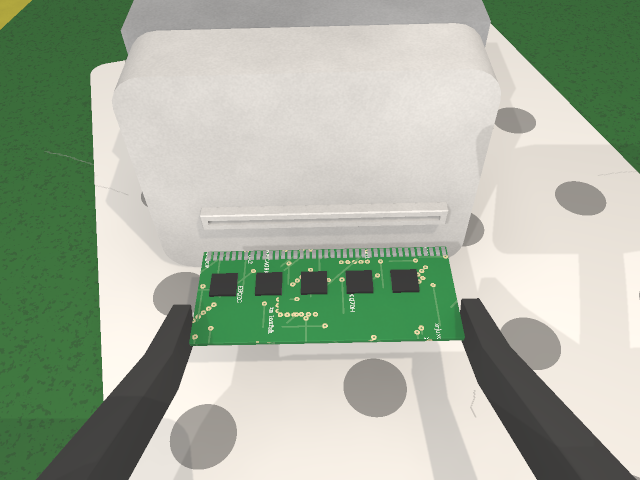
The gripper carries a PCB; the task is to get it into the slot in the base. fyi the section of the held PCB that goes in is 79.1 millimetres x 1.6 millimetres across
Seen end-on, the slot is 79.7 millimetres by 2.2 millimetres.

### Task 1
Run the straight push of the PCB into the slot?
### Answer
Yes. It's lined up and straight, so guide it straight in.
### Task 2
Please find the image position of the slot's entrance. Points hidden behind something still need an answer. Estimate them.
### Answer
(324, 220)
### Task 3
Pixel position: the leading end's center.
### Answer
(324, 250)
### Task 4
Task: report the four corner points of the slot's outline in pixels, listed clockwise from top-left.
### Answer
(211, 221), (437, 216), (436, 220), (212, 225)
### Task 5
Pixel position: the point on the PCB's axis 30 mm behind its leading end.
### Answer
(326, 328)
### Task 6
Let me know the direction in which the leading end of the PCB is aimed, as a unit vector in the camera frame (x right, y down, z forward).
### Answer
[-0.01, -0.75, 0.66]
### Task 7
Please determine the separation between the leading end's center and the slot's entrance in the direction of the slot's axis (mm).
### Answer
13 mm
